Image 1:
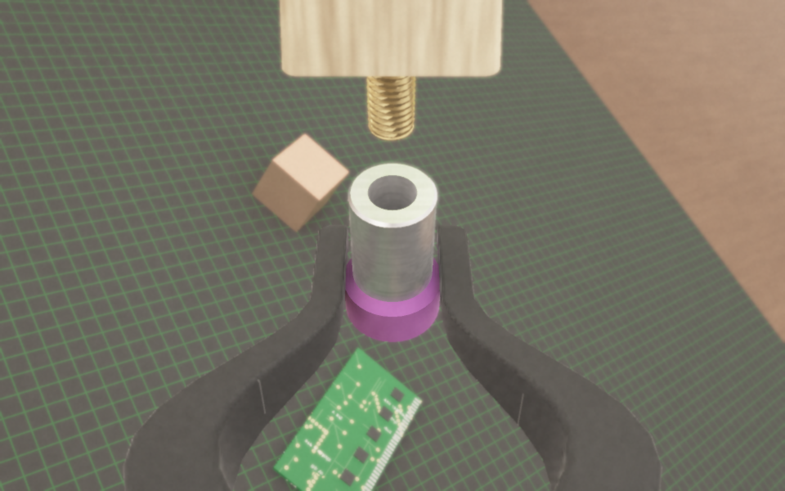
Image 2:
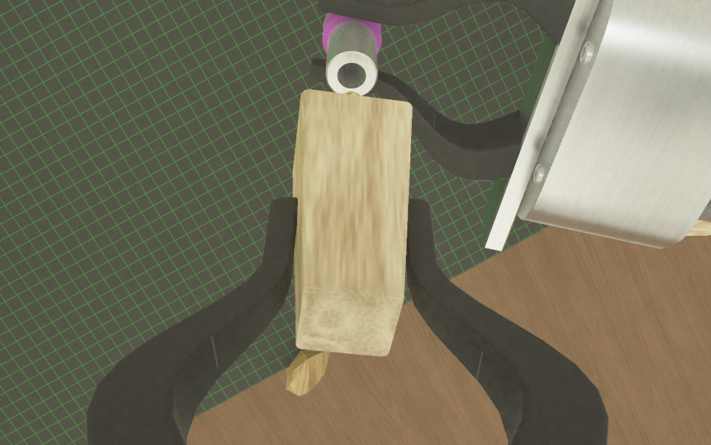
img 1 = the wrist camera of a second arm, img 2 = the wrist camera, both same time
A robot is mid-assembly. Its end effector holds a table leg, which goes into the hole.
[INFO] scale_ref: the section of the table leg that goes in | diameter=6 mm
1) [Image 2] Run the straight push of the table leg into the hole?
Yes. It's lined up and straight, so push it straight in.
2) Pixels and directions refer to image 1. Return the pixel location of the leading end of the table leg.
[391, 126]
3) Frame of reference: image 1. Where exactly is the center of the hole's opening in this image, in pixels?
[392, 192]
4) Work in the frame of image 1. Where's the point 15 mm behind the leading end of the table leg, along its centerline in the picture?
[391, 24]
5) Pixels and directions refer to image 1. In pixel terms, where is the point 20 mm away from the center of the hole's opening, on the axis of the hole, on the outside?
[392, 74]
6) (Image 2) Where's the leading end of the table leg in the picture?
[350, 102]
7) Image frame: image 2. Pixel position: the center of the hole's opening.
[351, 75]
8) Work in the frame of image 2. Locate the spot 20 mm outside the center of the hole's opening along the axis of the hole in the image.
[351, 120]
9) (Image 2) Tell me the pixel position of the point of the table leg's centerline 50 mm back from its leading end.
[349, 253]
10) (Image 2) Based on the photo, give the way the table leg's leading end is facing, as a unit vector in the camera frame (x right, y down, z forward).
[0.00, -0.65, 0.76]
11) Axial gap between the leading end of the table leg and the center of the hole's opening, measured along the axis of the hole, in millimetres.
11.8 mm
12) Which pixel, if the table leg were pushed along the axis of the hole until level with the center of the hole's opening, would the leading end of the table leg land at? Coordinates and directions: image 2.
[351, 76]
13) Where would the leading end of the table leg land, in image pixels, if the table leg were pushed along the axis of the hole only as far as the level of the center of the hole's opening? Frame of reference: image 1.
[391, 191]
